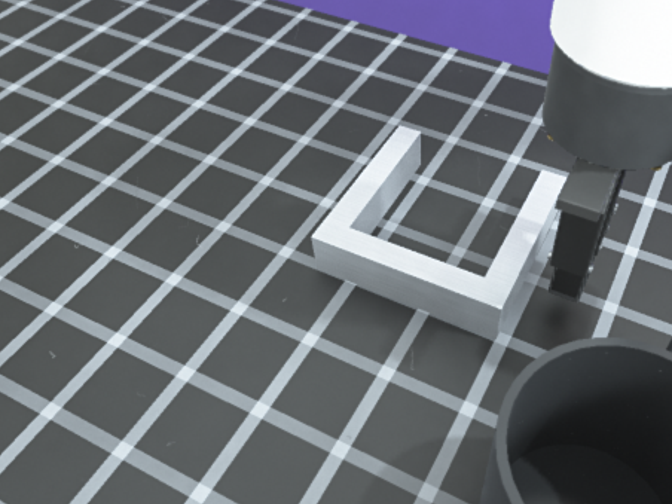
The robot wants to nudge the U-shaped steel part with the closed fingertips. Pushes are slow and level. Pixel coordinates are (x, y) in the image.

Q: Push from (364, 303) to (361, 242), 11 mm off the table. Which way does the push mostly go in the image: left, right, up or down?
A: up

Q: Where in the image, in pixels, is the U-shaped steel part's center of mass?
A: (434, 236)

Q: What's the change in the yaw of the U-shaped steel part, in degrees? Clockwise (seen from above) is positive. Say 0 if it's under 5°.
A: 20
